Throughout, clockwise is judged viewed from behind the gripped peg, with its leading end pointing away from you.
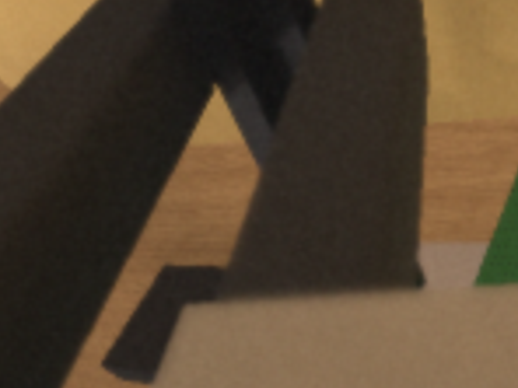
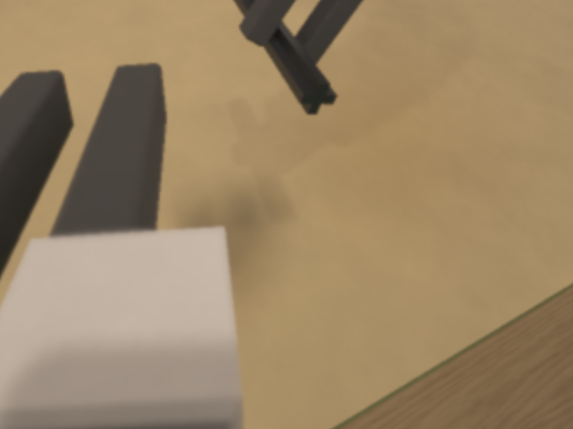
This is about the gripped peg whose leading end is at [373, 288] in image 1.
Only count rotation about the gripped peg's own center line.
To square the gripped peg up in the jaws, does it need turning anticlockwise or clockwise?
Anticlockwise
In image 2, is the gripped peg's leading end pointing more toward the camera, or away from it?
Toward
